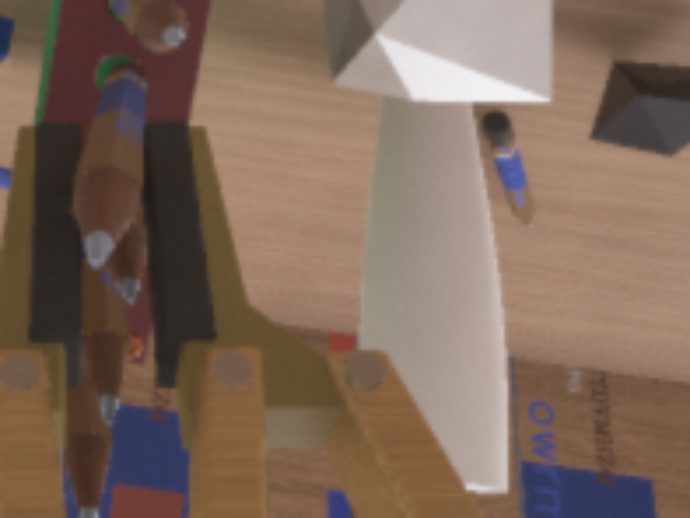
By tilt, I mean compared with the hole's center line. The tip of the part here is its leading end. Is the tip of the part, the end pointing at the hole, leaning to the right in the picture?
Yes
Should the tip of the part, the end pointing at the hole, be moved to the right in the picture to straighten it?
No
